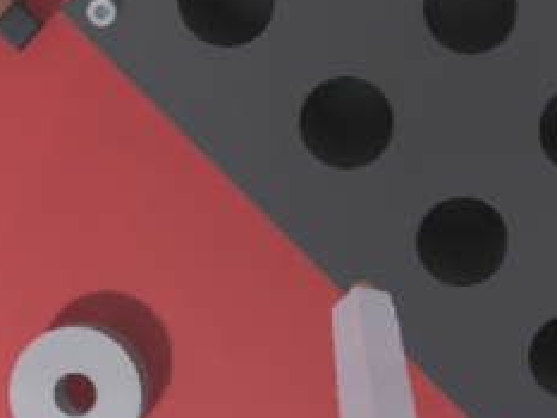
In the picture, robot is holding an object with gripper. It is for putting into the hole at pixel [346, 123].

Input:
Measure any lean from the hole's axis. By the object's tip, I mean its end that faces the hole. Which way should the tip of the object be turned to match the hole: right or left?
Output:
Right
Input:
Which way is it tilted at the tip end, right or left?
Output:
left
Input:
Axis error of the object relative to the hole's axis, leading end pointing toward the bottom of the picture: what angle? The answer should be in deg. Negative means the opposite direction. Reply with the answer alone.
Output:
-5
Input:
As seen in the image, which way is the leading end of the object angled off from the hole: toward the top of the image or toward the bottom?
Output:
top
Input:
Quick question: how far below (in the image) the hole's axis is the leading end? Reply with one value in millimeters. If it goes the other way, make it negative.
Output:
17.7
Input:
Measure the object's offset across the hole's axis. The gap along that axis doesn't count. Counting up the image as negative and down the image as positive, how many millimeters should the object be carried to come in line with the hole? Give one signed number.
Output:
-17.7 mm
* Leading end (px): (360, 281)
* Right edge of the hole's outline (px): (394, 122)
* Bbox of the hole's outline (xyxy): [299, 76, 393, 169]
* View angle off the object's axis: 22°
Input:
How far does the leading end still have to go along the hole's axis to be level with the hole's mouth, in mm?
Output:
Hard to tell when looking along the axis: roughly 27 to 52 mm. A look from the side would help.
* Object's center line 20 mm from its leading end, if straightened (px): (353, 325)
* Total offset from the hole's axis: 18.0 mm
